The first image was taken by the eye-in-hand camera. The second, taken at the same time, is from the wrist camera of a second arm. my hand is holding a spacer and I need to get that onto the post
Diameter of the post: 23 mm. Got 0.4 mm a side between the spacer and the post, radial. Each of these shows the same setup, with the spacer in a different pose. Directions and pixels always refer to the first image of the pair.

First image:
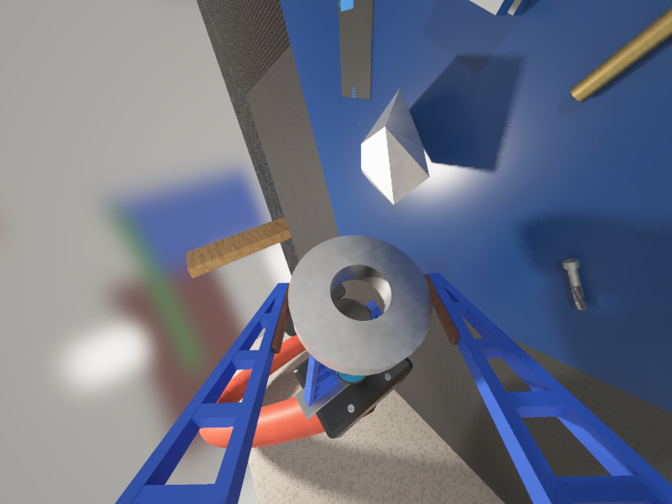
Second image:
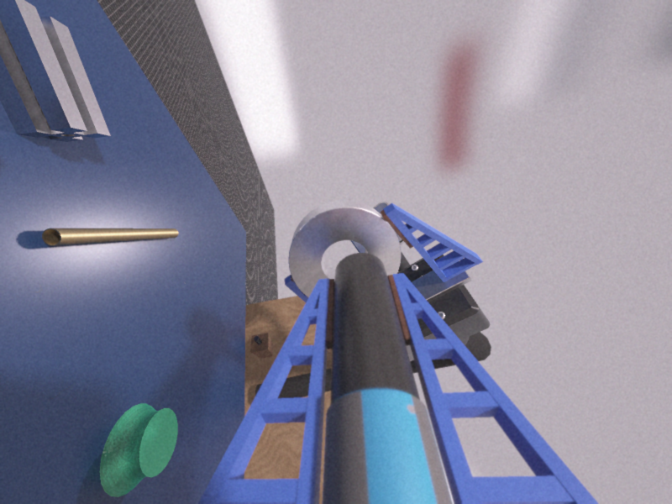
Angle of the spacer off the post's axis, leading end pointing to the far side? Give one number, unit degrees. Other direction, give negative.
+3
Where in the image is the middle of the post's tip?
[345, 321]
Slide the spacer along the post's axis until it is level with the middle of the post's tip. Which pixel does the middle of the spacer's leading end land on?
[356, 313]

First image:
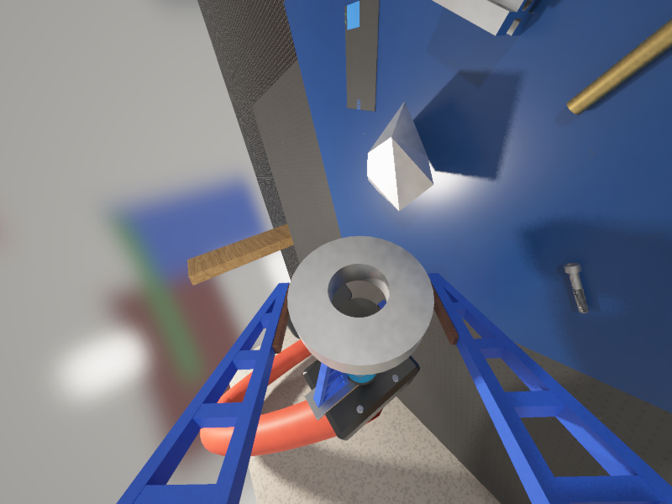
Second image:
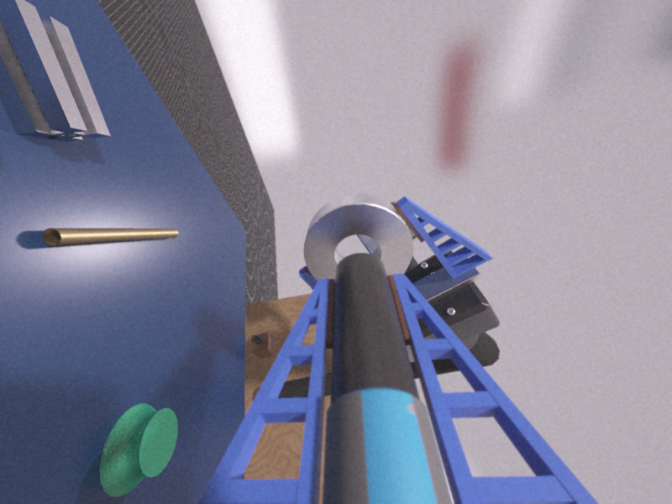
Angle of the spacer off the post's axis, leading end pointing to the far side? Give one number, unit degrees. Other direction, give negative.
0
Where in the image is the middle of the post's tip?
[359, 319]
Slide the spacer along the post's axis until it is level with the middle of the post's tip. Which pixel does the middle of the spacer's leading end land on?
[359, 319]

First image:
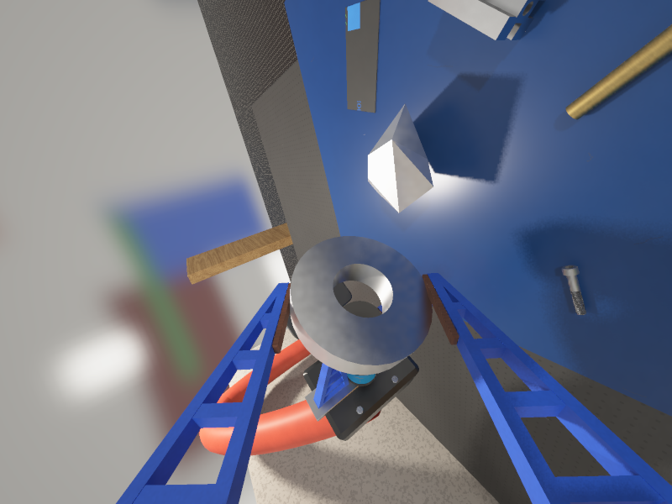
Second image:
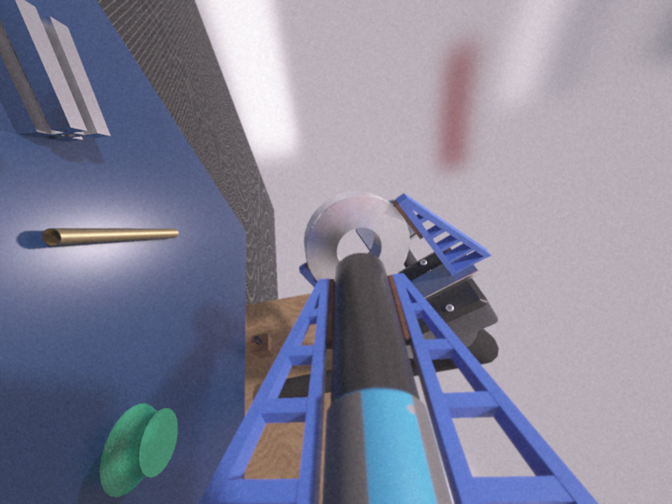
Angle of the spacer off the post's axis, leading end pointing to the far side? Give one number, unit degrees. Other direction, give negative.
-1
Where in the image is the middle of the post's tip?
[359, 322]
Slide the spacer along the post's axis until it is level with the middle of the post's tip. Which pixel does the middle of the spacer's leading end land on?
[356, 321]

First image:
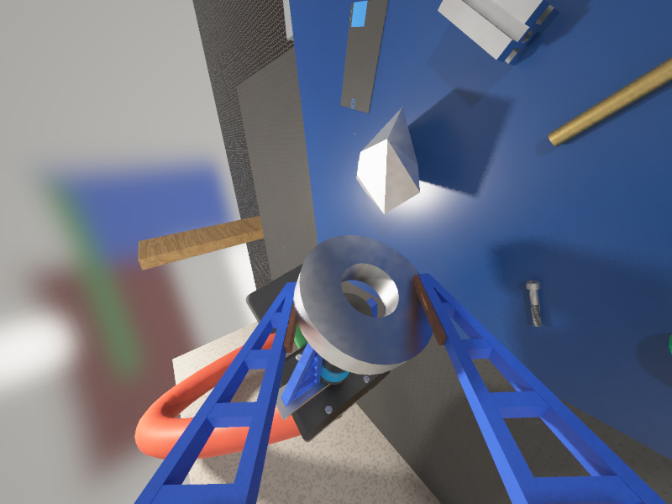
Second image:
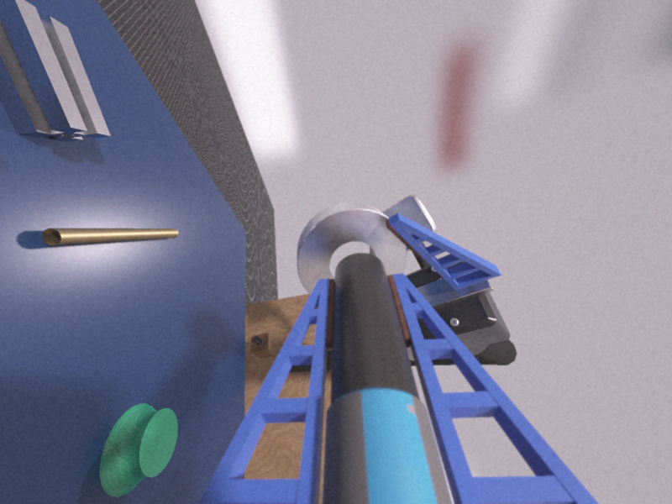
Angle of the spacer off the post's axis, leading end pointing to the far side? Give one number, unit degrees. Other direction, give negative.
-4
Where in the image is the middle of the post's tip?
[348, 314]
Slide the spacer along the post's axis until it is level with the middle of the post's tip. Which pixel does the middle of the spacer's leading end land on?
[354, 314]
